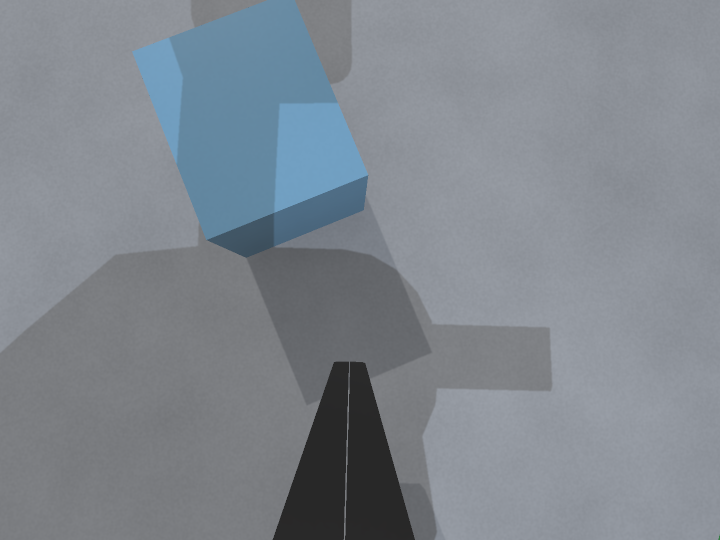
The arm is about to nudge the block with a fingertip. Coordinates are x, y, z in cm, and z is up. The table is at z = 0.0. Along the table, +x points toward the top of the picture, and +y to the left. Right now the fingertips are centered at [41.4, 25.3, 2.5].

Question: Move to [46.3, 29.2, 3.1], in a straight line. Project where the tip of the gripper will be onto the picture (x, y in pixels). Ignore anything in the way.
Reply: [127, 90]

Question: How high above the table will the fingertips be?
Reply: 3.1 cm

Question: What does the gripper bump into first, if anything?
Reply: The block

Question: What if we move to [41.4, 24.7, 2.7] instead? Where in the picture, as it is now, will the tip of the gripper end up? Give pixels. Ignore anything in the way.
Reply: [387, 371]
